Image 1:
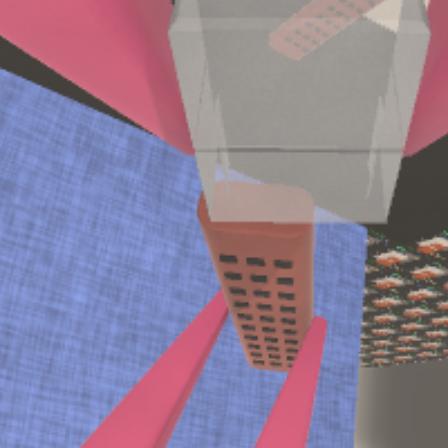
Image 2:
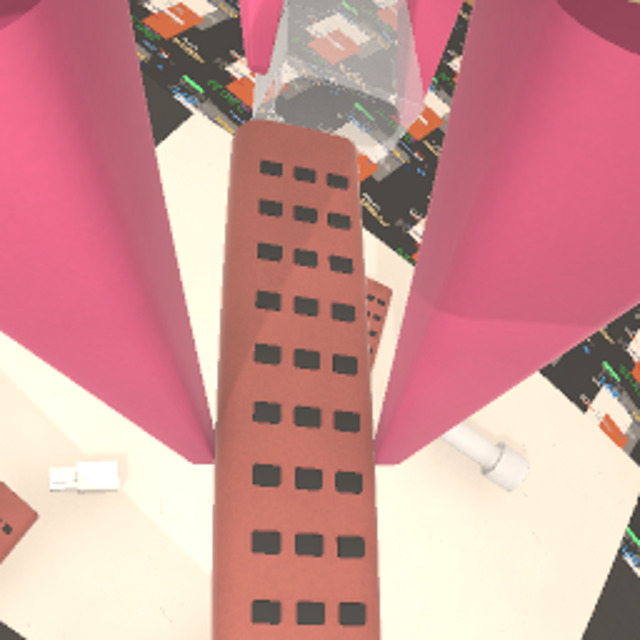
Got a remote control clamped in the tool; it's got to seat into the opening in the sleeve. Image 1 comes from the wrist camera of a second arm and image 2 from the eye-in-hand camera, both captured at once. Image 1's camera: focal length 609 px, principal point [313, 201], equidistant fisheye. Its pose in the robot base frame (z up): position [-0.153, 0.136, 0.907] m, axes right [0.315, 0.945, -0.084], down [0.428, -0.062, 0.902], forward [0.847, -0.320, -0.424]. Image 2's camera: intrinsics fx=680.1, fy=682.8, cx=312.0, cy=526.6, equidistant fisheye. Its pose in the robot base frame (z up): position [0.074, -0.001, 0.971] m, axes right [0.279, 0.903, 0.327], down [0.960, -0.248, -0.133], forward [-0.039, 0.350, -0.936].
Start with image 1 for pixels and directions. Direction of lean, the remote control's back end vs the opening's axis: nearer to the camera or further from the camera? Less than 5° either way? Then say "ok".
ok

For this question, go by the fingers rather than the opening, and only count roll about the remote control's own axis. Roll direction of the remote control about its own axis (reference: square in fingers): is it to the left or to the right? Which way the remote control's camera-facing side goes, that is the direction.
right

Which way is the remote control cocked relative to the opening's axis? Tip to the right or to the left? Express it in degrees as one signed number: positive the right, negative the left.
-1.2

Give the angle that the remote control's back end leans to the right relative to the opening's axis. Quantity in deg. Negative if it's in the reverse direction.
1.2

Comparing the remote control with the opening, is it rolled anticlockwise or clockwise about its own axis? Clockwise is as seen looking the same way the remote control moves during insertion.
anticlockwise

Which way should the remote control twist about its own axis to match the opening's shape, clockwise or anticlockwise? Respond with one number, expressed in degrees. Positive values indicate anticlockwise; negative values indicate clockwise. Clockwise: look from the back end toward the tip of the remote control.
-6.2

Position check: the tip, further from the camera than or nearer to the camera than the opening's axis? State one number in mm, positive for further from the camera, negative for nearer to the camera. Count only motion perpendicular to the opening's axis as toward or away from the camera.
3.1

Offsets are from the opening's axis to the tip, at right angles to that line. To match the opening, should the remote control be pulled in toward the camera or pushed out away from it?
Pulled in
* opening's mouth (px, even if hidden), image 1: [298, 178]
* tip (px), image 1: [255, 206]
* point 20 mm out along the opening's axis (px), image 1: [298, 220]
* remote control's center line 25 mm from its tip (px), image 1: [261, 248]
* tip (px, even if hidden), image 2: [294, 146]
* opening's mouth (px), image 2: [338, 112]
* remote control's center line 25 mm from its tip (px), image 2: [294, 221]
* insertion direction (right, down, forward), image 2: [0.00, -0.97, 0.26]
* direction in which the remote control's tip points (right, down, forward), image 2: [-0.01, -0.97, 0.23]
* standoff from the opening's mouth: 16.6 mm
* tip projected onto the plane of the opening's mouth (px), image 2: [295, 105]
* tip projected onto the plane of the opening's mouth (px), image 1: [251, 170]

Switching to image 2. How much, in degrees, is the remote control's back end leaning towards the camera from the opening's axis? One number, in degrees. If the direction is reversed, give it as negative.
-1.3

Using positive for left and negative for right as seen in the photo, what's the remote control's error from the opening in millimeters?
+11.2 mm

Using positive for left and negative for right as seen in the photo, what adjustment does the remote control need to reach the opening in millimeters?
-11.2 mm
